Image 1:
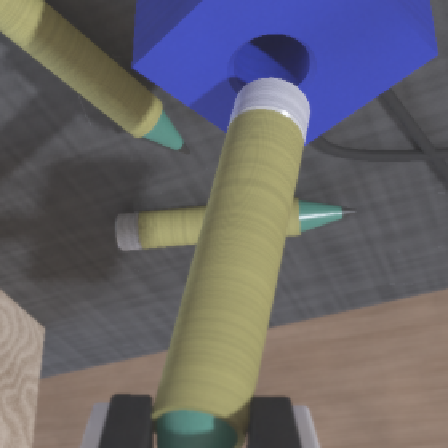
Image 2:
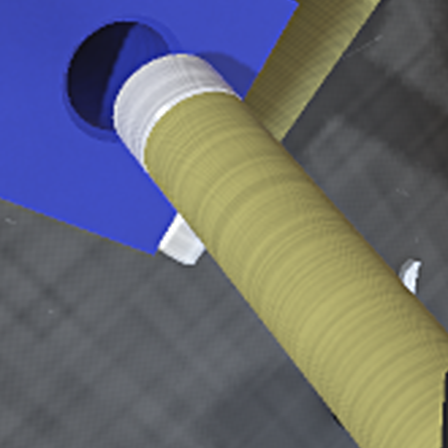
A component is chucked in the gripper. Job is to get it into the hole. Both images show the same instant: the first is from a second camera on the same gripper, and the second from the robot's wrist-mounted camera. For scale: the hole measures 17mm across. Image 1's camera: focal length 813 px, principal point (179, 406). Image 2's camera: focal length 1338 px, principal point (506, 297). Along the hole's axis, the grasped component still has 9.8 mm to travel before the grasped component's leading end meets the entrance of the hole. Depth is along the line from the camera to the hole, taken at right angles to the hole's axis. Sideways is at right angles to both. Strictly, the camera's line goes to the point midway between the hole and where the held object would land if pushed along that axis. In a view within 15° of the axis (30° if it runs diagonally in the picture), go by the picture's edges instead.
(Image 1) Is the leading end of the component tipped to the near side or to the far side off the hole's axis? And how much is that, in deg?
far side, 6 degrees
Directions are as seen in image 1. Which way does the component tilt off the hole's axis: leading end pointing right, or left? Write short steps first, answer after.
Leading end at (272, 107)
50 mm back along its center line: (230, 286)
If it were straight, that would be at (278, 303)
The difference has a component of 46.9 px left
At about 5.32 px/mm, that's 46.9 / 5.32 = 8.8 mm
Its tail end leans asin(8.8 / 50) = 10° that way, so its leading end points right
Answer: right
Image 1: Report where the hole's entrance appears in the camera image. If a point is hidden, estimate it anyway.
(271, 70)
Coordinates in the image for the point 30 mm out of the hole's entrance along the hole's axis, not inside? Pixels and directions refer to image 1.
(275, 177)
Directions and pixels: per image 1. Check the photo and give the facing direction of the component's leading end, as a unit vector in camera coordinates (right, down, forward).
[0.21, -0.85, 0.49]
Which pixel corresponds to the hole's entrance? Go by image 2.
(125, 79)
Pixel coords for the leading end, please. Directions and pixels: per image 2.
(165, 100)
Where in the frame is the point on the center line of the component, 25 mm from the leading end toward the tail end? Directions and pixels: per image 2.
(249, 202)
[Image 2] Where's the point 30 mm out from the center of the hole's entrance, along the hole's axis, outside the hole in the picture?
(235, 157)
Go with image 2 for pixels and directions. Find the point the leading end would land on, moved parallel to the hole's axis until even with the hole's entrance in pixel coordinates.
(131, 77)
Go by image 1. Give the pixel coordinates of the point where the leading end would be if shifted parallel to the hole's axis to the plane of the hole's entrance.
(271, 74)
